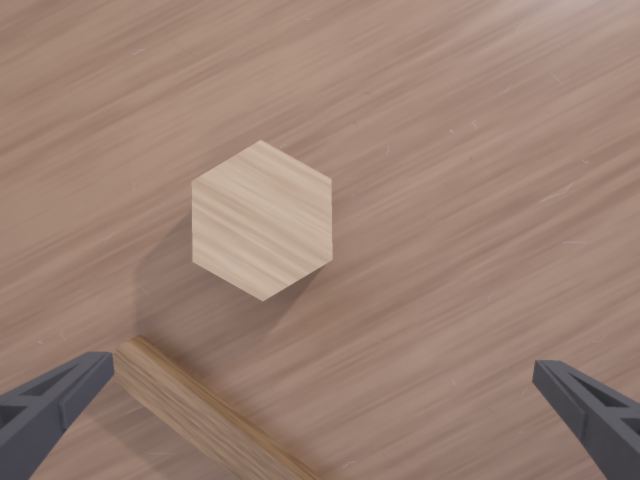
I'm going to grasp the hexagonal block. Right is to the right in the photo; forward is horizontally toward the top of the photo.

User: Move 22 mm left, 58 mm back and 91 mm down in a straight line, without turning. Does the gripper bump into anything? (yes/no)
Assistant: no
